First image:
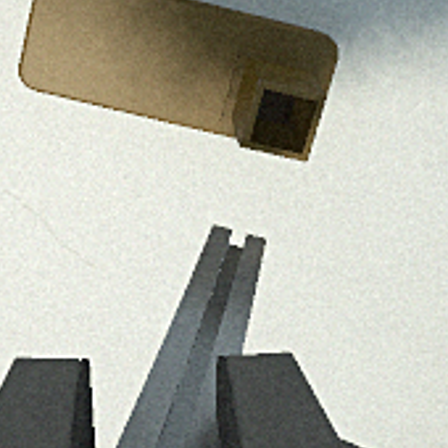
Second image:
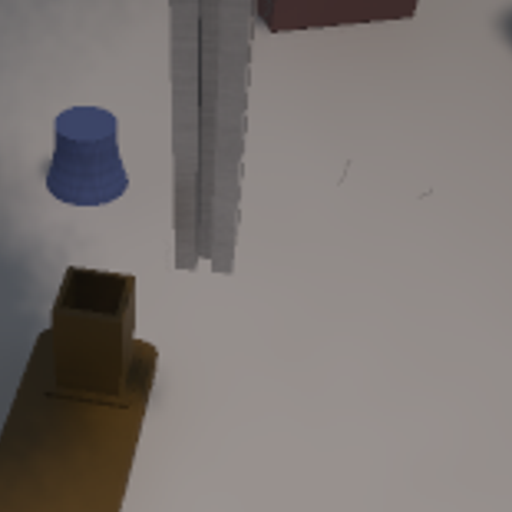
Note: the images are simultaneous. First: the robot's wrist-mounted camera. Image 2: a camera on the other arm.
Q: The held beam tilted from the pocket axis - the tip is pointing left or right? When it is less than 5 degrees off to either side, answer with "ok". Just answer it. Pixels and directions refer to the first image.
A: right

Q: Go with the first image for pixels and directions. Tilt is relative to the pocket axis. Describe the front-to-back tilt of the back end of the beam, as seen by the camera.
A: Leaning toward the camera

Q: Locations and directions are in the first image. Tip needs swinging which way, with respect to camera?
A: Toward the camera.

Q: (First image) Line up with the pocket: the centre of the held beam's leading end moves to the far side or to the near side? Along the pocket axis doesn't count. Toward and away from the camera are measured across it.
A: near side

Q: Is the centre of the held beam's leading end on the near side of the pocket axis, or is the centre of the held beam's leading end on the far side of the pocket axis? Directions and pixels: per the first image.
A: far side
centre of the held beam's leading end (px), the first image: (232, 256)
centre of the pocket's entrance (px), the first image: (283, 122)
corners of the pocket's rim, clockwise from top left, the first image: (264, 88), (318, 101), (302, 154), (248, 142)
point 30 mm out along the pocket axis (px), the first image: (309, 175)
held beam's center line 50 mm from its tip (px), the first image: (187, 398)
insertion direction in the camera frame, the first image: [0.03, -0.23, 0.97]
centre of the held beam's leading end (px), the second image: (207, 248)
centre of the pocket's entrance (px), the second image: (94, 292)
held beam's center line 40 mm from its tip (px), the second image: (213, 40)
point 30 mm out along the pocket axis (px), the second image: (91, 152)
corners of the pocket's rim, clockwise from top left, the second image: (73, 270), (127, 278), (116, 315), (60, 306)
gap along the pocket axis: 18.4 mm
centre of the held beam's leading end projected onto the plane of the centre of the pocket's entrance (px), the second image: (198, 328)
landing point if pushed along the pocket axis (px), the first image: (225, 216)

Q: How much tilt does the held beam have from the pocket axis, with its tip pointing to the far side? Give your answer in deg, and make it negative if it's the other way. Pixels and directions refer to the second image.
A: 11.2

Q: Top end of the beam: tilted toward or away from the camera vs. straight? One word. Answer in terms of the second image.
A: toward
